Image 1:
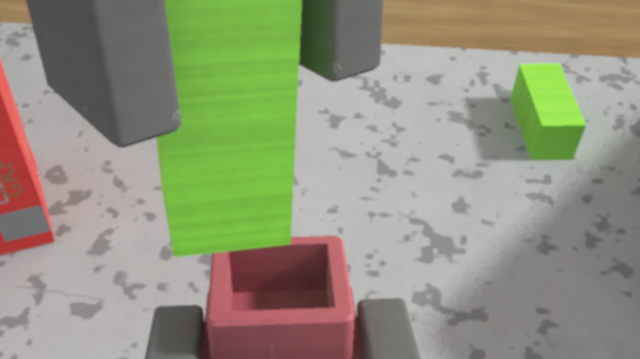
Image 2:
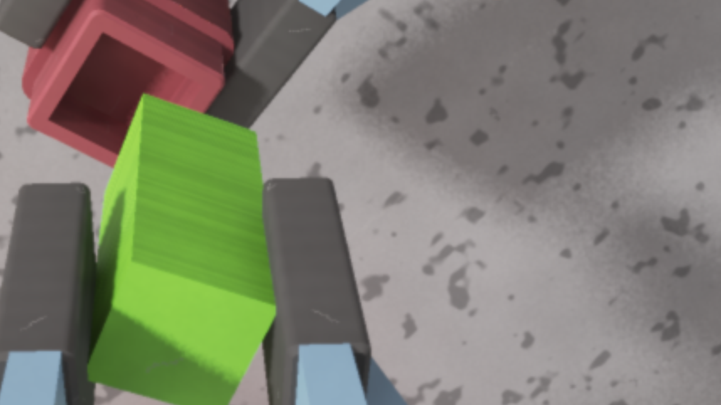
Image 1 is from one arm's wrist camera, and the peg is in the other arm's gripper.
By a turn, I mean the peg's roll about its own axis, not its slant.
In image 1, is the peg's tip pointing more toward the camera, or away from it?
away
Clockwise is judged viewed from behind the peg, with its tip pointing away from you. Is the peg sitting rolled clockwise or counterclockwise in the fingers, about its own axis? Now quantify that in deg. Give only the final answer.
clockwise, 22 degrees
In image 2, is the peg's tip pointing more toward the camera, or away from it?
away
